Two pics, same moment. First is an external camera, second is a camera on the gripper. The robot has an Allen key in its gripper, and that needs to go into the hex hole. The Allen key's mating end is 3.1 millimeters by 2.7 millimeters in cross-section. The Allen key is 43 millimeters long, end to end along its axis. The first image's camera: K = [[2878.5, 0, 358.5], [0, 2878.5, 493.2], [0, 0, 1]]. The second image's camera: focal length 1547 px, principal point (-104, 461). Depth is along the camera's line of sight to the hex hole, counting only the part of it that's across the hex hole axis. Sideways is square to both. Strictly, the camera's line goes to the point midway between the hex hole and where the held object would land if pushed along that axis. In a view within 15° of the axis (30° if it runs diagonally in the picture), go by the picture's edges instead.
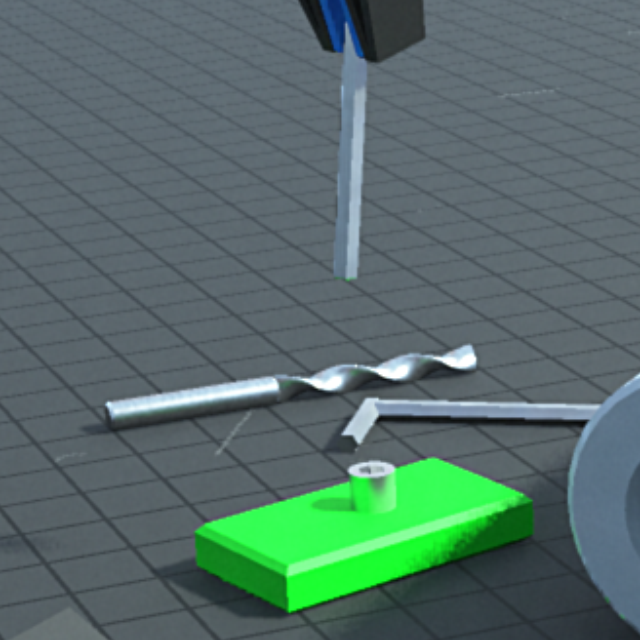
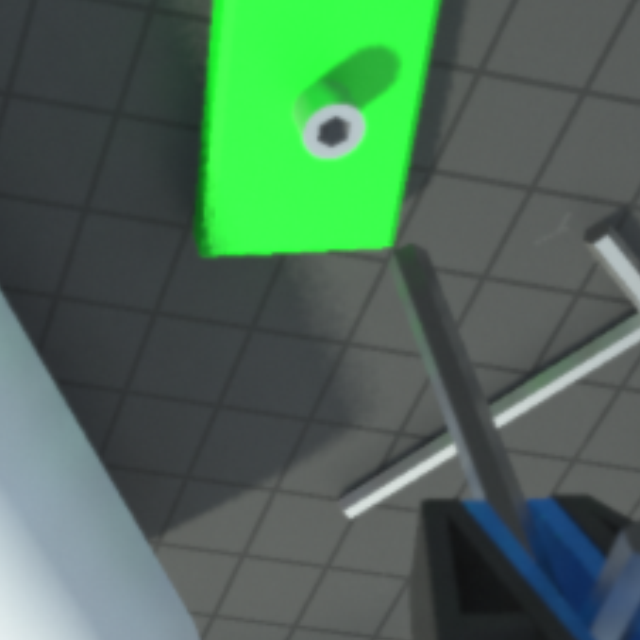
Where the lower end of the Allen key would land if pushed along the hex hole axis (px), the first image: (355, 475)
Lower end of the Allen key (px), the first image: (345, 277)

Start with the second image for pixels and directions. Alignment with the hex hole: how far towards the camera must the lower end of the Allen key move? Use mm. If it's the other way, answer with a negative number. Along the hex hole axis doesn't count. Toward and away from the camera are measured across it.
-2.5

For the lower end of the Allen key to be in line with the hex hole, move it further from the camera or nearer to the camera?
Further
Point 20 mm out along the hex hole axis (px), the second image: (389, 250)
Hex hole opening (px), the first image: (371, 469)
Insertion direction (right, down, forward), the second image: [-0.02, -0.65, 0.76]

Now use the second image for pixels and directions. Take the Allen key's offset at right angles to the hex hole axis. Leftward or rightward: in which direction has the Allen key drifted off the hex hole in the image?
Rightward

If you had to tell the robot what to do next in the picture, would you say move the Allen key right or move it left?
I'd say move it left.
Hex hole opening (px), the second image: (333, 131)

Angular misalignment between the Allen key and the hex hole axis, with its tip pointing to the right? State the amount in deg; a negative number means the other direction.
3.2
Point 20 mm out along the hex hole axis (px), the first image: (363, 312)
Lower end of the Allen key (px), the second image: (407, 256)

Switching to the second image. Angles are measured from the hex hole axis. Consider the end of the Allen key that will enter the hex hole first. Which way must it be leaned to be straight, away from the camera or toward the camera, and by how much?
Away from the camera, 5.8°
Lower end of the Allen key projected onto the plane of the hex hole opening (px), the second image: (334, 105)
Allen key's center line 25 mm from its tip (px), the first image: (354, 66)
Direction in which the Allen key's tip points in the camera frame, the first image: [-0.05, 0.96, 0.28]
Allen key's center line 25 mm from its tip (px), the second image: (496, 490)

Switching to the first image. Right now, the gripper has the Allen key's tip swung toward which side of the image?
Left

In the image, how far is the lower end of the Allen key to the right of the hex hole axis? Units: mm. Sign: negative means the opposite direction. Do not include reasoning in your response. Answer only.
-2.0

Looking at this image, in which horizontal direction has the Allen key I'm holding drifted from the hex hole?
To the left.
